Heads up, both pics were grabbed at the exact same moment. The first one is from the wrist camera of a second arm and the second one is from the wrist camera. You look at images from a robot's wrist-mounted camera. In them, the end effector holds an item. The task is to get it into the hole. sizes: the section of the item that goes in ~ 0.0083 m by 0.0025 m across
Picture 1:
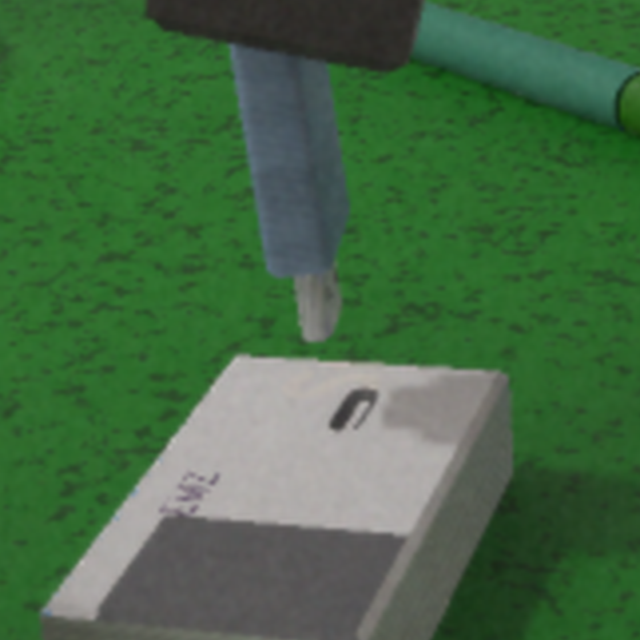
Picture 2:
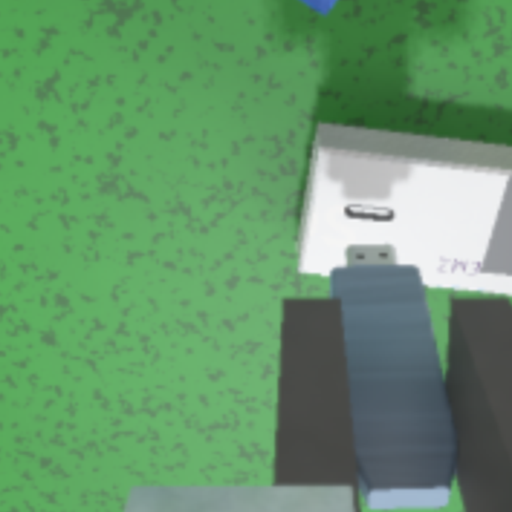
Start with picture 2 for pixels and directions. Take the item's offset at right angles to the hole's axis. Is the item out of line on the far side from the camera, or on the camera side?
On the far side from the camera, 2.1 mm.

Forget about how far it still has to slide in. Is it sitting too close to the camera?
No

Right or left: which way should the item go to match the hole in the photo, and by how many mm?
Right, 0.8 mm

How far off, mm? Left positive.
0.8 mm

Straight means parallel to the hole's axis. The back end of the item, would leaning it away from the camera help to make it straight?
No

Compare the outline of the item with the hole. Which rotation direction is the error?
Counterclockwise

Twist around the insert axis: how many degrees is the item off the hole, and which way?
8°, counterclockwise
